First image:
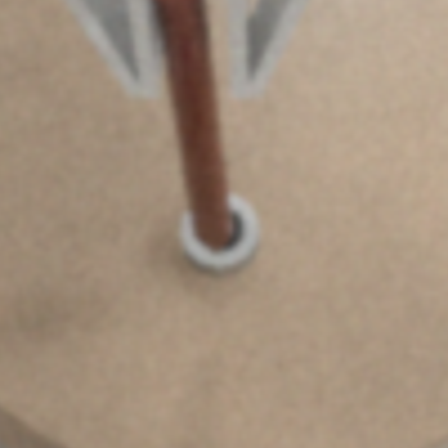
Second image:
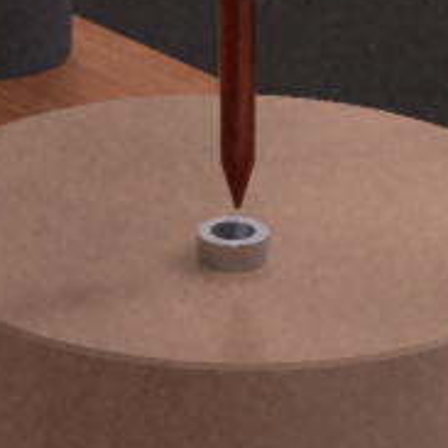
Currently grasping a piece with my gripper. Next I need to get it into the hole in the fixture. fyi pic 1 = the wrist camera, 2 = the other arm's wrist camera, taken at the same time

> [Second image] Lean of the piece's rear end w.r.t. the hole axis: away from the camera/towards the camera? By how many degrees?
0 deg
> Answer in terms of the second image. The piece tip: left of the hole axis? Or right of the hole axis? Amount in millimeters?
0.6 mm right
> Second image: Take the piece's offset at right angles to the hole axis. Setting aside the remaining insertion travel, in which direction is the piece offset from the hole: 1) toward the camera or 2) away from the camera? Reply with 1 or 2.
1
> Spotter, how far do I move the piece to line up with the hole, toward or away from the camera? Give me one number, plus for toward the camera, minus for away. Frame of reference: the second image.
-5.8 mm
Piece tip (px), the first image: (215, 252)
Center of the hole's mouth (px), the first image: (220, 229)
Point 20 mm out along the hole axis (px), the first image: (215, 165)
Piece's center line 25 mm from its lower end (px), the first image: (204, 169)
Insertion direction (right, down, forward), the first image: [0.00, 0.50, 0.87]
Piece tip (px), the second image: (237, 208)
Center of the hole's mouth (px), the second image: (233, 230)
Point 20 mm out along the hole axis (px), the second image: (236, 104)
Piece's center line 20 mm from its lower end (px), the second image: (237, 78)
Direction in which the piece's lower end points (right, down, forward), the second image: [-0.02, 0.92, 0.38]
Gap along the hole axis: 6.0 mm
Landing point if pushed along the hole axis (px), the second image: (236, 246)
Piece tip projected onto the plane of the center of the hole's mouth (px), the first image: (217, 269)
